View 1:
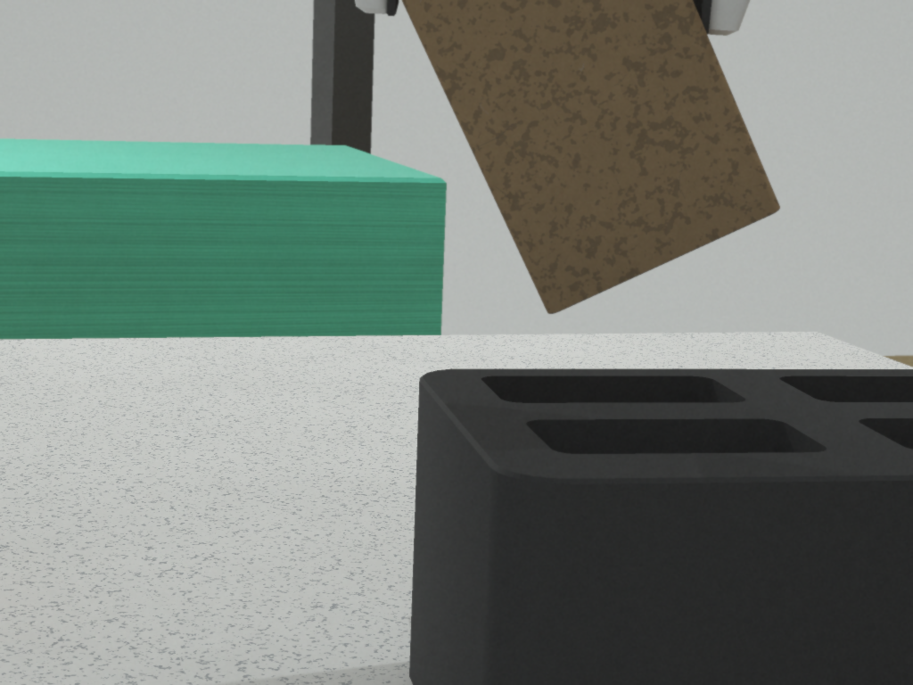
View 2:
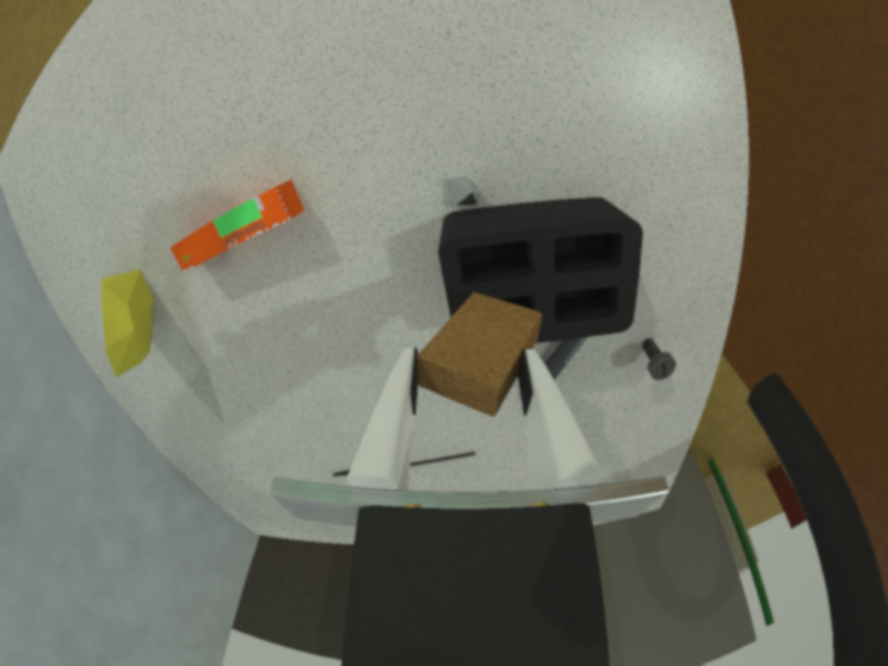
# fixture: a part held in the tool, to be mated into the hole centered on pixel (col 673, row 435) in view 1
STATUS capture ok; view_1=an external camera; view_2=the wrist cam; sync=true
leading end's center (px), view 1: [656, 250]
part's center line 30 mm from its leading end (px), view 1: [570, 56]
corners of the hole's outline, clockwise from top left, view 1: [521, 419], [778, 418], [834, 452], [556, 454]
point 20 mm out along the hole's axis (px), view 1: [682, 289]
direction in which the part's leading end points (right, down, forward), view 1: [0.42, 0.87, 0.24]
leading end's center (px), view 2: [504, 317]
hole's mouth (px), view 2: [501, 314]
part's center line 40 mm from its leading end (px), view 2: [466, 371]
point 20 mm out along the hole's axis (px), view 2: [505, 336]
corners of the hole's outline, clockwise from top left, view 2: [465, 303], [535, 294], [536, 326], [470, 333]
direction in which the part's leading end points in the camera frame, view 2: [0.50, -0.56, 0.66]
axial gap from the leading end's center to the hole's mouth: 23.5 mm
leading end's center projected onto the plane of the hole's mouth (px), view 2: [500, 293]
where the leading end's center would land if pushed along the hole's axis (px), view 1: [647, 413]
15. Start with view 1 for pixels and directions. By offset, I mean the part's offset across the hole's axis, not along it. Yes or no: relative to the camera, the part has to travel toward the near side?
Yes
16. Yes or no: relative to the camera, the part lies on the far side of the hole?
Yes
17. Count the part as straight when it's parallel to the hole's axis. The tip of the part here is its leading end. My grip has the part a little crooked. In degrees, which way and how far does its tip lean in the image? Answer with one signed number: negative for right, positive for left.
-26°
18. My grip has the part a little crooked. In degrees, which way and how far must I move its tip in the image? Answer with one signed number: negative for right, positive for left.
26°
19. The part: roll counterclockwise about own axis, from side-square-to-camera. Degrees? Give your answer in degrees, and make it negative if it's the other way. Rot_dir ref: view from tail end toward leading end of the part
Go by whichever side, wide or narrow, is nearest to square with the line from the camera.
2
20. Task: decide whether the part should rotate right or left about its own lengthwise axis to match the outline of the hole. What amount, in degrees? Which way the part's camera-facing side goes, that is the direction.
right, 10 degrees
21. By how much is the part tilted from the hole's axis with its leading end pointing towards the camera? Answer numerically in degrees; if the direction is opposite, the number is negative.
-9
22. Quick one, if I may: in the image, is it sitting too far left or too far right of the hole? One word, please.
left
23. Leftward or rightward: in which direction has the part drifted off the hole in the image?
Leftward
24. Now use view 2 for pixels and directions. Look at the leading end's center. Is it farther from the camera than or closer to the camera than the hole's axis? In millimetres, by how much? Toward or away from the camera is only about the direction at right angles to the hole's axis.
closer, 13.6 mm
